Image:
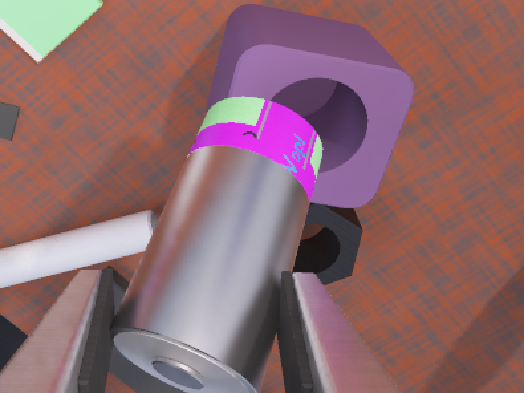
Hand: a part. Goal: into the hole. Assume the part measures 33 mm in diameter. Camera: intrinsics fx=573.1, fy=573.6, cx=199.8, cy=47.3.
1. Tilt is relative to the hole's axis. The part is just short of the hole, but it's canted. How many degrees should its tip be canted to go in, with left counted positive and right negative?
+28°
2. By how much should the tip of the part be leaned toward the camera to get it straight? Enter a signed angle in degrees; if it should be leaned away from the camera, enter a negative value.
-16°
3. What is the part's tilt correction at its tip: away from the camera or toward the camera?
The tip needs 16° away from the camera.
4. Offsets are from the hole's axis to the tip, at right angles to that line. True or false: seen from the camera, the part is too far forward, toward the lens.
True
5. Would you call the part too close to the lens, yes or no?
Yes
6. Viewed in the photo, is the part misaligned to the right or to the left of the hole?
Left
